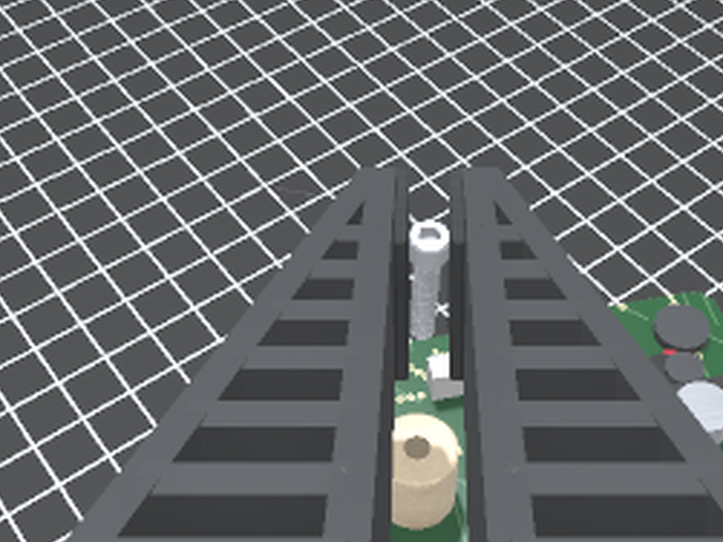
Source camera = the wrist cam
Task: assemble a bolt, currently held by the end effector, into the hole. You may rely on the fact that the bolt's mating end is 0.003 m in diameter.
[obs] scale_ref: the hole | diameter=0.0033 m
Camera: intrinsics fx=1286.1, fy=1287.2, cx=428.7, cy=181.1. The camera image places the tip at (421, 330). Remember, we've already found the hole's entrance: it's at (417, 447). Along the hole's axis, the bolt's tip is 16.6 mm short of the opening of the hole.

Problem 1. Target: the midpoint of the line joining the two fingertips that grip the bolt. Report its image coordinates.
(429, 235)
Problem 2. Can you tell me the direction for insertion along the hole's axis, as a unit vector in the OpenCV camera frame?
[-0.03, 0.69, 0.73]
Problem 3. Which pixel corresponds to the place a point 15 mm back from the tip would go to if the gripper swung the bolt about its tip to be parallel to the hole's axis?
(425, 245)
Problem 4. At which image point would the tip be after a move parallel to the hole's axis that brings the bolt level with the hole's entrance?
(418, 410)
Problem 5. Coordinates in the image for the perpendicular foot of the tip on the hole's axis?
(420, 368)
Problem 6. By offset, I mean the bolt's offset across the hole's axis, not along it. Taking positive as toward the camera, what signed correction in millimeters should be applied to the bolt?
+5 mm
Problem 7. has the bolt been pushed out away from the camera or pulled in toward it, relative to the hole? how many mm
pushed out away from the camera, 5 mm
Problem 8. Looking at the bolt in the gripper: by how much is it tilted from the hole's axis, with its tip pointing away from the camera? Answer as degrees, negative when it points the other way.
0
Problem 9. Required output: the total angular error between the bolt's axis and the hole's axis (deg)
2°
